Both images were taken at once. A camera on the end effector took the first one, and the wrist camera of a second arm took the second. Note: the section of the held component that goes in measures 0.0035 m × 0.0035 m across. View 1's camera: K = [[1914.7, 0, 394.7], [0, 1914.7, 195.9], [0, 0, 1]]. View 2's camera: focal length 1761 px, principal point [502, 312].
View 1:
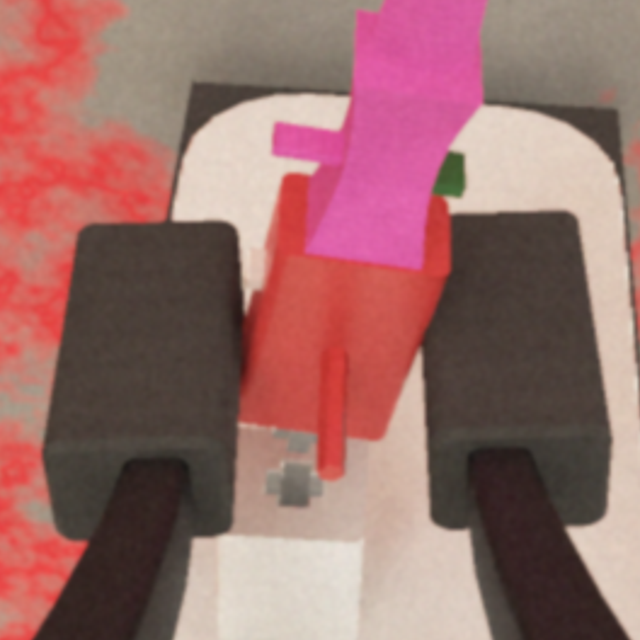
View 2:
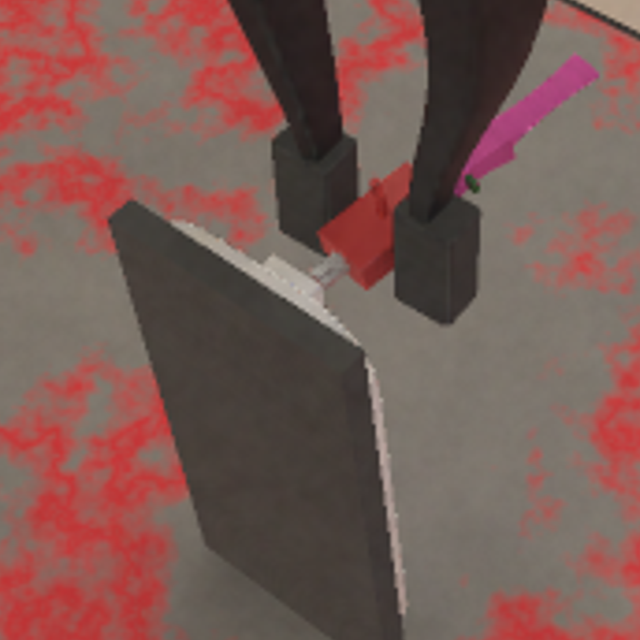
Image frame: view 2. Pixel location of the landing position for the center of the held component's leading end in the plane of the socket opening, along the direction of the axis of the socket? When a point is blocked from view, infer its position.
[301, 296]
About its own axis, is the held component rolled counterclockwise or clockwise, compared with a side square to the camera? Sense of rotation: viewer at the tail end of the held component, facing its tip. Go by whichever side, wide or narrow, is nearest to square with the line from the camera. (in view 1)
Counterclockwise
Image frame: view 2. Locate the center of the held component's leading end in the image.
[317, 280]
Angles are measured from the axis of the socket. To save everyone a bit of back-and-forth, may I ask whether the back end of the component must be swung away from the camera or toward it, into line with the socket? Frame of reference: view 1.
Away
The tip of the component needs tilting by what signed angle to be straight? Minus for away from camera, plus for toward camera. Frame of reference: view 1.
+9°
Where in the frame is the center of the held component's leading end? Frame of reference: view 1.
[297, 432]
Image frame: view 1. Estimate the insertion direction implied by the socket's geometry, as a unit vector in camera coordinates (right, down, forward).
[-0.05, 0.76, 0.64]
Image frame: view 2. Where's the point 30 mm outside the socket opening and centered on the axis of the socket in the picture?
[428, 172]
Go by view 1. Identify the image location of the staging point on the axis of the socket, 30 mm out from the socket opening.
[305, 149]
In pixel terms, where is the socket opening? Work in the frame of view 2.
[300, 290]
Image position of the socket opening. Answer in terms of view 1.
[295, 483]
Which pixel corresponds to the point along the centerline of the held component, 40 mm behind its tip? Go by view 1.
[429, 23]
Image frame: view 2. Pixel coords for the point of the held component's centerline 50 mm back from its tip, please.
[556, 89]
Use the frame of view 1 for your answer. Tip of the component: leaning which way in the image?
Left
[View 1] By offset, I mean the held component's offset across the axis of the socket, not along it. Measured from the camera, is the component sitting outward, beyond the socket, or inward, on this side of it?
Outward
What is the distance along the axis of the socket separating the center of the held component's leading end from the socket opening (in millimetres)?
3.7 mm
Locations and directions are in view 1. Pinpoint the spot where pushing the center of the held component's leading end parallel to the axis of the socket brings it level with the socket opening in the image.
[296, 468]
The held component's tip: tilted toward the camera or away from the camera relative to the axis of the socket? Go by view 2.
Away
